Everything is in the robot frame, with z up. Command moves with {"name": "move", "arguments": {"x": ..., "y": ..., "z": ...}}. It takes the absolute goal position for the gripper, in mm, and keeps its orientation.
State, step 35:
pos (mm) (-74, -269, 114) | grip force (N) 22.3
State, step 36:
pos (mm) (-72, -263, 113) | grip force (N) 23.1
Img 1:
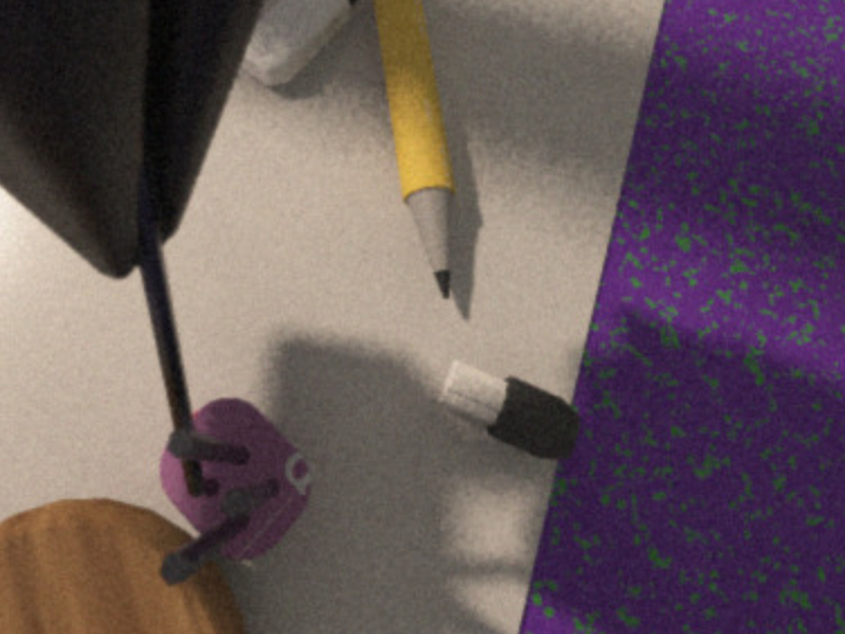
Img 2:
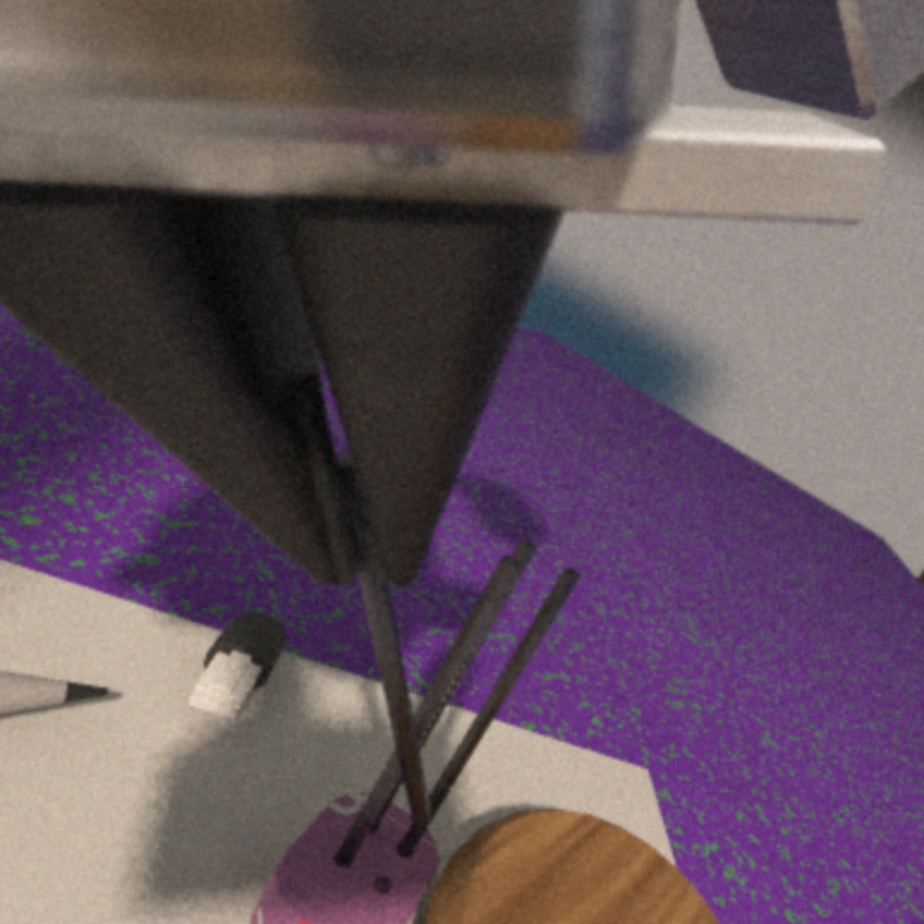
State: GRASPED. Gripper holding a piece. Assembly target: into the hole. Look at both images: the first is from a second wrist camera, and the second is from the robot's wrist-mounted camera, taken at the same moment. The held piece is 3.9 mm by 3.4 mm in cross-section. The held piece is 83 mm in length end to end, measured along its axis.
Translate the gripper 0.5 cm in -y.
{"name": "move", "arguments": {"x": -72, "y": -268, "z": 113}}

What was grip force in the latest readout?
23.1 N
